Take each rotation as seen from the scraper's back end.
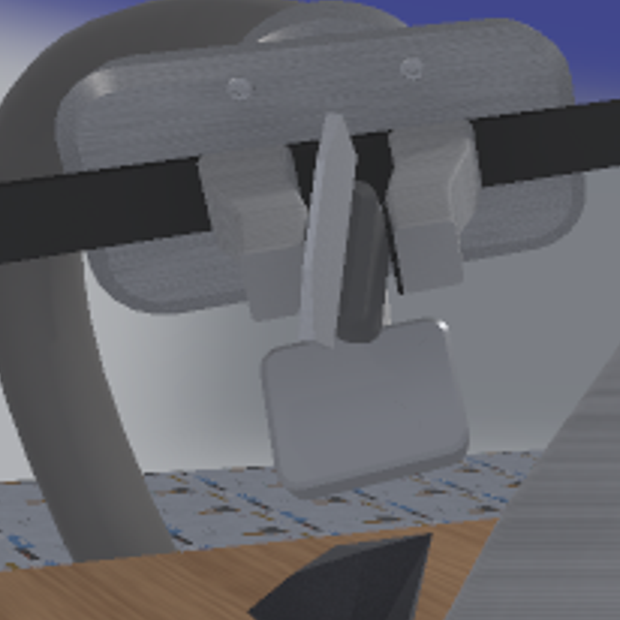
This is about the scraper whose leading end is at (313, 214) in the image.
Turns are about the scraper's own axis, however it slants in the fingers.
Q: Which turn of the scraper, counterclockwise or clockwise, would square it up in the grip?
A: clockwise
